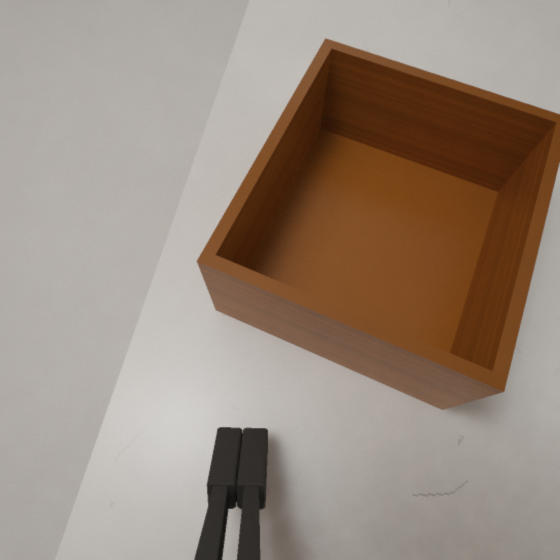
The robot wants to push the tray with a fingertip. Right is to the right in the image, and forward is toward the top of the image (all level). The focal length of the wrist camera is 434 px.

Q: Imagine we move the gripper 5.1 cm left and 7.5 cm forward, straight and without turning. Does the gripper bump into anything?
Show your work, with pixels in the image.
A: Path of the gripper's tip: (242, 438) to (117, 230)
Height above the table: 0.9 cm to 0.9 cm
Nothing is in the way.
Answer: No.
